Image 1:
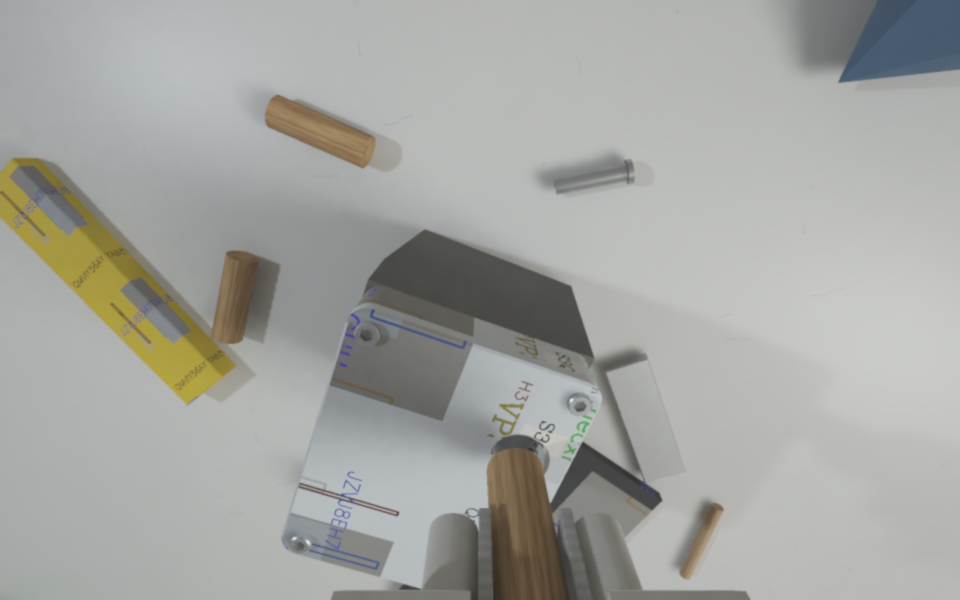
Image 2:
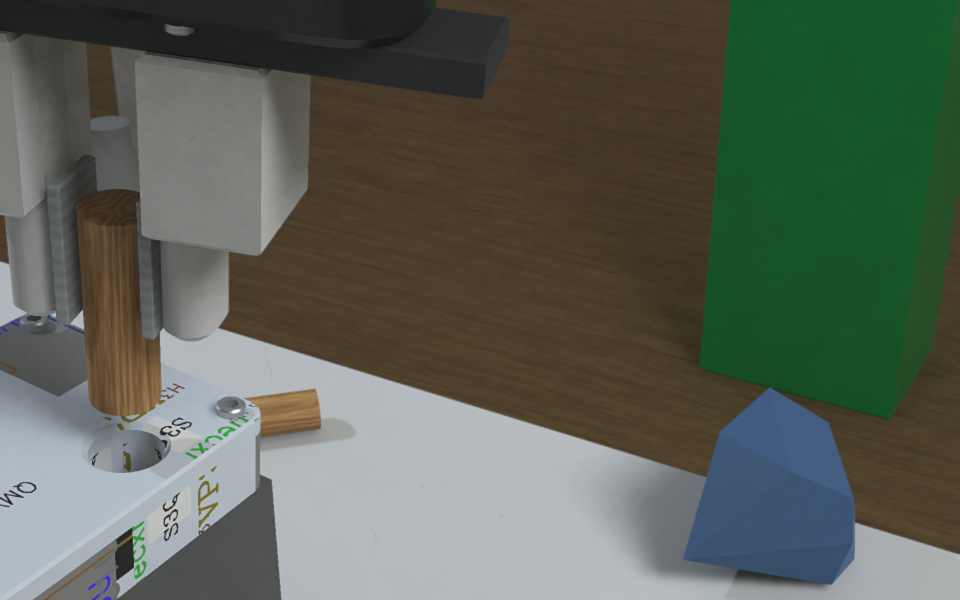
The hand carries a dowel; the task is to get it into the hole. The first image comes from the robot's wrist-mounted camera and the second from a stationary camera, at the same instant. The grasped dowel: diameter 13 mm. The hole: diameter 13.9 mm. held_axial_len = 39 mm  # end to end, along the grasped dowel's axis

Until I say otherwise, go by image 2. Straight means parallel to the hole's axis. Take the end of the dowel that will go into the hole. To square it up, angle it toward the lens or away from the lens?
Toward the lens
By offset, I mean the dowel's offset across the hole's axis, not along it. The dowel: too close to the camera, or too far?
Too far
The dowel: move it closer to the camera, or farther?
Closer
